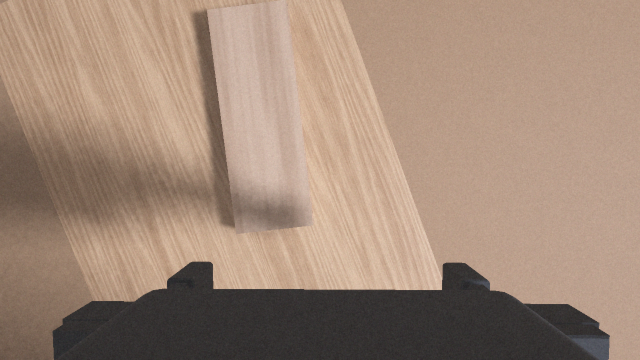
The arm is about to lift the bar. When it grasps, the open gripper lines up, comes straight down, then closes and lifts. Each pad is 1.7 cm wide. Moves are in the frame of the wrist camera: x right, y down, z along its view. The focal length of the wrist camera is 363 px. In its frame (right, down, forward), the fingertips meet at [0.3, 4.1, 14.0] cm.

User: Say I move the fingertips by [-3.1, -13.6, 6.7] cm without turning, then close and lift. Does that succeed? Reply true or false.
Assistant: true

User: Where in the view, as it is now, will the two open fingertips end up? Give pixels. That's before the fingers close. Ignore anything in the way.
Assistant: [194, 14] and [348, 12]

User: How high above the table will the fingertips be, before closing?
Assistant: 0.4 cm
